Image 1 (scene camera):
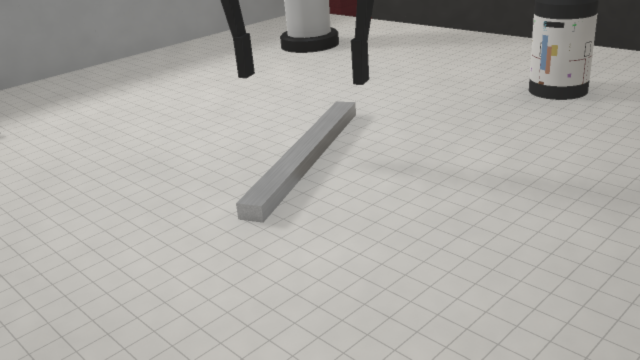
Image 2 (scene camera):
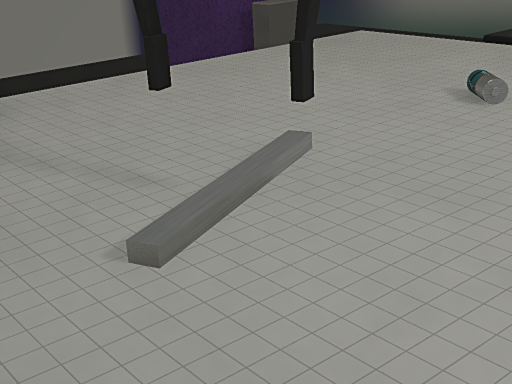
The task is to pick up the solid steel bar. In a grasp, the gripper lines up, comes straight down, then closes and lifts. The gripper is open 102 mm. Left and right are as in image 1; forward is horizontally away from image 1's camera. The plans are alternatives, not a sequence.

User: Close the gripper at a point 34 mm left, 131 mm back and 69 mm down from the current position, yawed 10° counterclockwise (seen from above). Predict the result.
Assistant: The fingers miss it, and close on air.

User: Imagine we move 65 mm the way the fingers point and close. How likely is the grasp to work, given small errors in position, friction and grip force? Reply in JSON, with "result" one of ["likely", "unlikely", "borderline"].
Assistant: {"result": "likely"}

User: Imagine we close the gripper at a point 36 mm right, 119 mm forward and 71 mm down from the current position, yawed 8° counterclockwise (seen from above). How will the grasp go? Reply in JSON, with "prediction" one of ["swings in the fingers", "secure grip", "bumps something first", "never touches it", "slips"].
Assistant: {"prediction": "never touches it"}

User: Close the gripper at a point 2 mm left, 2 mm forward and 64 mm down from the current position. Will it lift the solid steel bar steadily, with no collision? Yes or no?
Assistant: Yes
